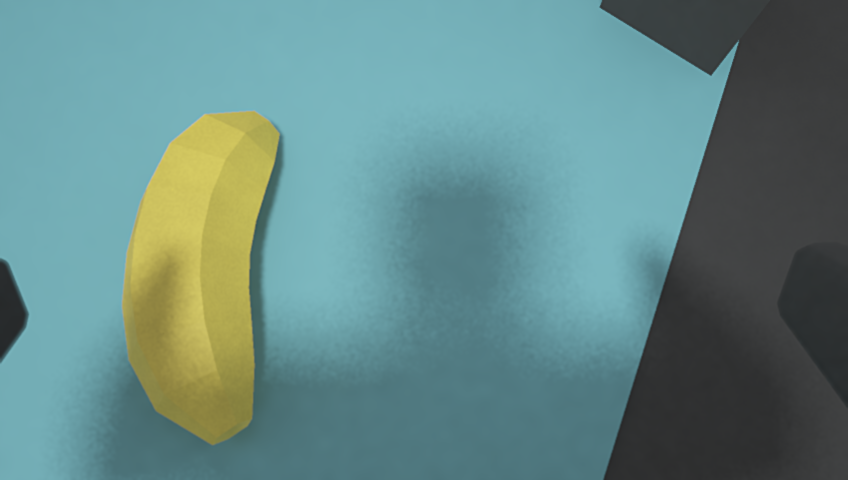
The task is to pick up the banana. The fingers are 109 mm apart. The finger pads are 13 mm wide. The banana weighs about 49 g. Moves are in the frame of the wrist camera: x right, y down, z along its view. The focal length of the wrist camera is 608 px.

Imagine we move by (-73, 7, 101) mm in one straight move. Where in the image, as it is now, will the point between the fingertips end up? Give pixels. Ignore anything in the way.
(181, 282)

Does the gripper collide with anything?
Yes

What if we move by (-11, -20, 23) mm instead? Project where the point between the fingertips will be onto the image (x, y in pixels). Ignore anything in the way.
(352, 165)
